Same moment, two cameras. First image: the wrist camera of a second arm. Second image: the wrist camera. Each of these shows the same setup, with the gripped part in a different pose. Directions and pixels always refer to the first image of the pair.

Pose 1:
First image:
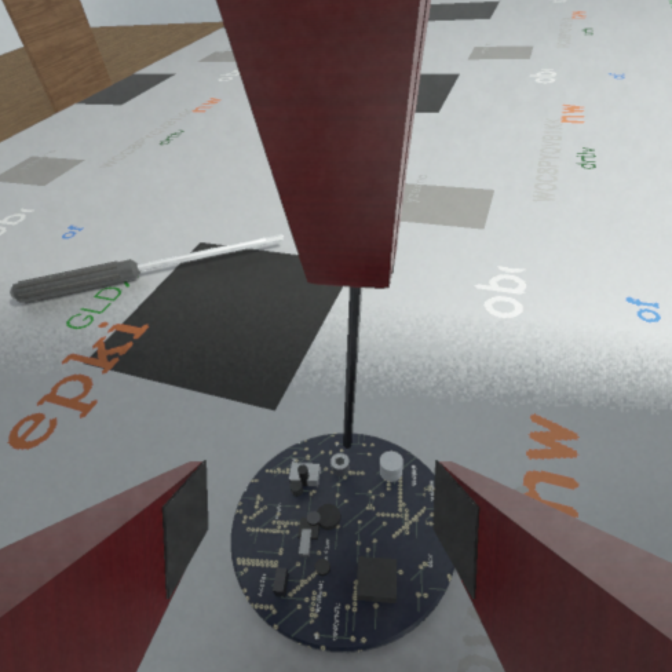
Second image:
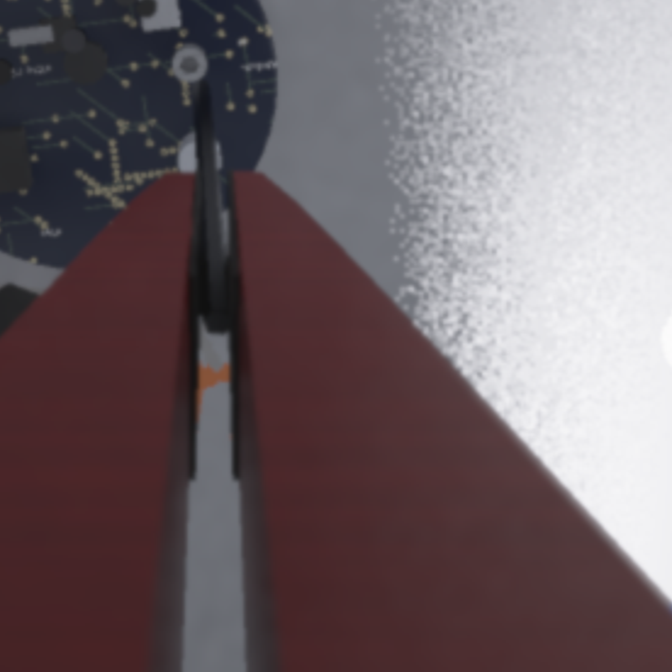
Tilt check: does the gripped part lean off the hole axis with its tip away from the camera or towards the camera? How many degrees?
away, 0.7 degrees
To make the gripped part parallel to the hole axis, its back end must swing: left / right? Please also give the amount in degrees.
left, 4.6 degrees
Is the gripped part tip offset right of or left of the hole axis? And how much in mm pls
right, 3.0 mm
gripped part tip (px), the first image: [347, 445]
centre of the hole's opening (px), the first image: [339, 461]
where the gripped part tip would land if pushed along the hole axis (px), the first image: [348, 457]
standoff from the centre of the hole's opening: 6.9 mm

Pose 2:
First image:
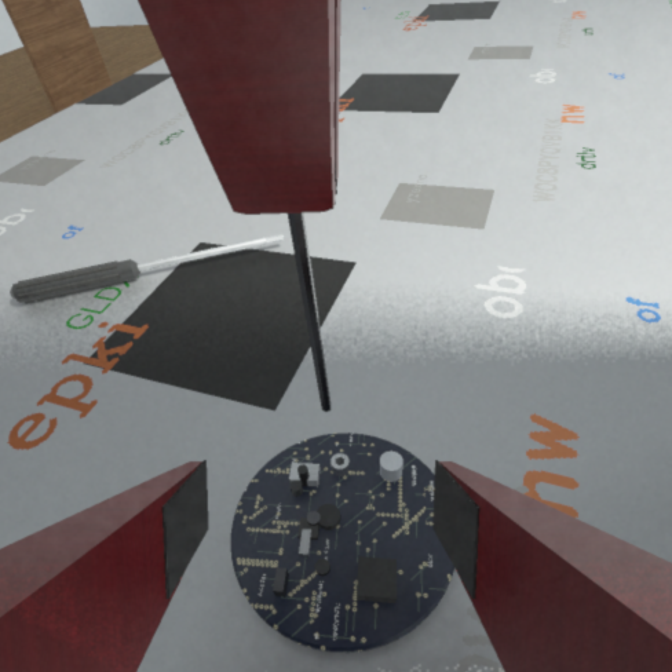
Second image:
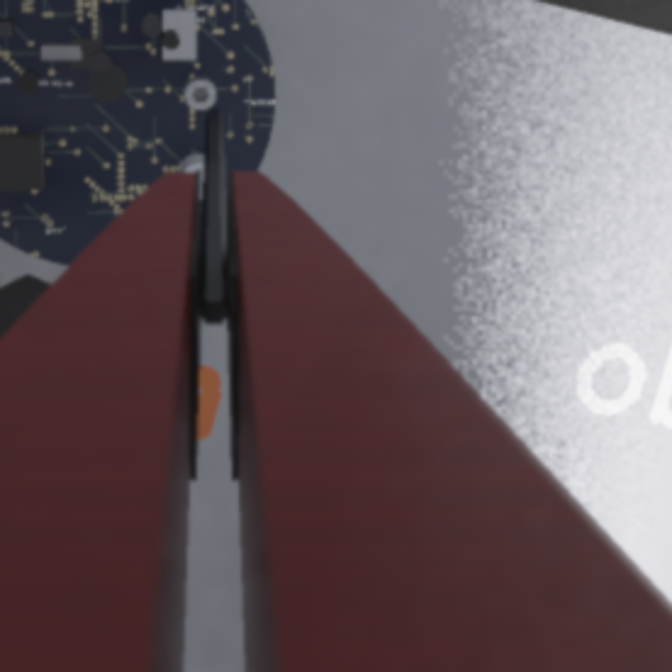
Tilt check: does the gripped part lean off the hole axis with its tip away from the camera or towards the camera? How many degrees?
away, 4.3 degrees
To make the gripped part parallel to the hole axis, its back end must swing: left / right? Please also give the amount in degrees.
right, 0.8 degrees
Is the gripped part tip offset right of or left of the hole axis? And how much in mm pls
left, 2.1 mm
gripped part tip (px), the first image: [326, 408]
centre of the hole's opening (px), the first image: [339, 461]
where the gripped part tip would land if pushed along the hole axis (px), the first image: [333, 459]
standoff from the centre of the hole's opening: 27.6 mm

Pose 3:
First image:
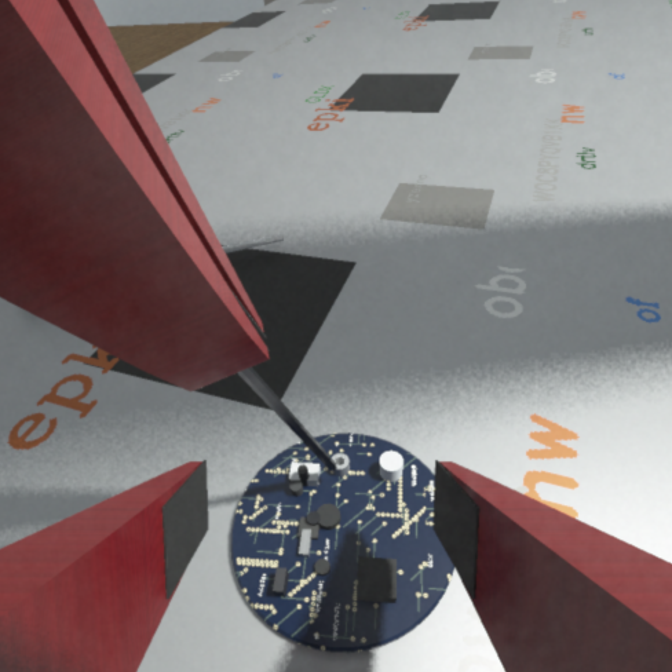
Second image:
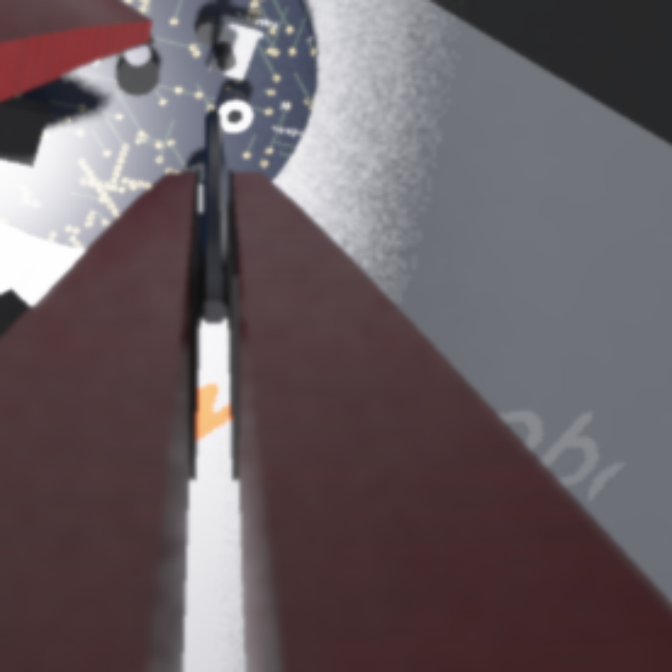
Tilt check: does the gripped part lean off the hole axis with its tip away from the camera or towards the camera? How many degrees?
away, 9.5 degrees
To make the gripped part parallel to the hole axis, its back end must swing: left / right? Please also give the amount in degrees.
right, 15.0 degrees
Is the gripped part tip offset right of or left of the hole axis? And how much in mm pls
left, 2.5 mm
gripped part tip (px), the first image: [333, 466]
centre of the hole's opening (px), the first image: [339, 461]
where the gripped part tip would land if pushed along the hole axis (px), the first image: [334, 474]
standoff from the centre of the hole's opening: 4.6 mm
